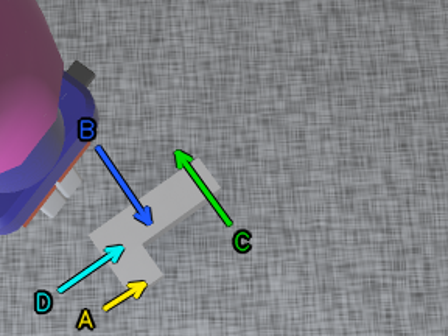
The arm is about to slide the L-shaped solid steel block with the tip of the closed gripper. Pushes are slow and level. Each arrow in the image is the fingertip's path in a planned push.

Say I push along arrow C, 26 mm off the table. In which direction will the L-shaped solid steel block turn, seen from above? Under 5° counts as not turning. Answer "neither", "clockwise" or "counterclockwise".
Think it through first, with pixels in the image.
The push goes from (229, 223) to (177, 152).
In the image, it goes mostly up.
The center of mass is at (151, 226).
The push's line passes right of the center of mass.
Pushing up, right of the center of mass, turns it counterclockwise.
Answer: counterclockwise
